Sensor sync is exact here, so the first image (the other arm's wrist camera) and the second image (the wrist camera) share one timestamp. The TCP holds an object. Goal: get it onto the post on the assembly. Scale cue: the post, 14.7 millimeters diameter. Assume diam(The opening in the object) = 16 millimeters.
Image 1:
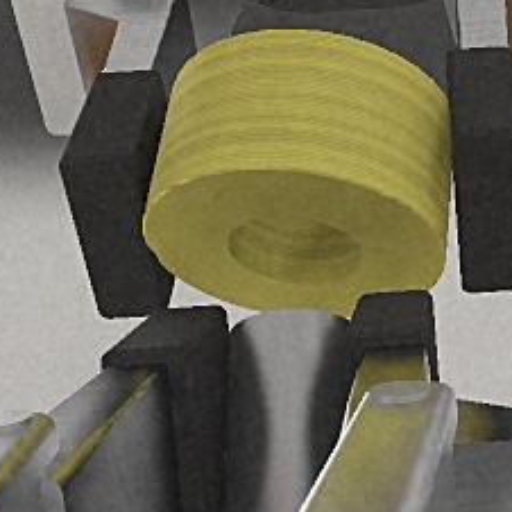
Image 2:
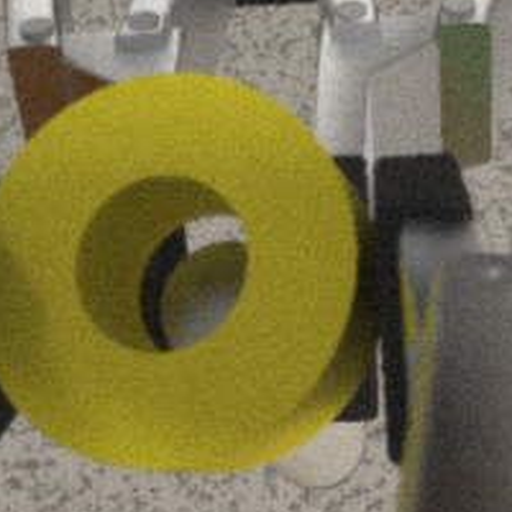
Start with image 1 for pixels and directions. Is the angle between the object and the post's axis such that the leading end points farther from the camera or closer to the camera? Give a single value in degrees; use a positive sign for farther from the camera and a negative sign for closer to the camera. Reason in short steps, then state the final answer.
Leading end at (295,251)
10 mm back along its center line: (306,180)
If it were straight, that would be at (295,179)
The difference has a component of 0.8 px farther from the camera
At about 4.26 px/mm, that's 0.8 / 4.26 = 0.2 mm
Its back end leans asin(0.2 / 10) = 1° that way, so its leading end points closer to the camera
Answer: -1
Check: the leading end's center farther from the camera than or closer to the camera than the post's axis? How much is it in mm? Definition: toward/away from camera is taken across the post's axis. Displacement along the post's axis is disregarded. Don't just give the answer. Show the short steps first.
Image 1: leading end at (295,251), post at (294,336)
Image 2: leading end at (214,292), post at (227,306)
Let g be the gap along the axis, d the offset away from image 1's camera, and s the offset to the right in image 1
s ≈ 0.1 mm
In image 1 it looks 10.0 mm out along the axis: 0.91 g - 0.41 d = 10.0
In image 2 it looks 1.9 mm out along the axis: 0.22 g - 0.89 d + 0.41 s = 1.9
Solving: g = 11.3 mm, d = 0.7 mm
Answer: 0.7 mm farther
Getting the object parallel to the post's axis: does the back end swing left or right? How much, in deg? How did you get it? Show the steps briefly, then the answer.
Leading end at (295,251)
10 mm back along its center line: (306,180)
If it were straight, that would be at (295,179)
The difference has a component of 10.4 px right
At about 8.28 px/mm, that's 10.4 / 8.28 = 1.3 mm
Its back end leans asin(1.3 / 10) = 7° that way, so its leading end points left
Answer: 7° left
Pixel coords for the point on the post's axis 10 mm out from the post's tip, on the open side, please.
(295,258)
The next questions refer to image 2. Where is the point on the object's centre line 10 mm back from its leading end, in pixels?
(187,277)
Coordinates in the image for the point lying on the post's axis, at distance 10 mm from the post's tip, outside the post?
(215,289)
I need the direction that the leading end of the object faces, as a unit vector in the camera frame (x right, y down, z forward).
[0.16, 0.32, 0.93]
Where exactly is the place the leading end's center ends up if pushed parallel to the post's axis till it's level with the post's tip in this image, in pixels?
(227,312)
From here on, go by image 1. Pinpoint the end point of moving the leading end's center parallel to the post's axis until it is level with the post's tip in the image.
(295,339)
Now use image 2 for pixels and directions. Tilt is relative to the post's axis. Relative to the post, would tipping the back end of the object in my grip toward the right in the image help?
Yes
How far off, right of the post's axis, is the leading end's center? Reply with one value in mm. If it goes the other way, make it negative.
0.1
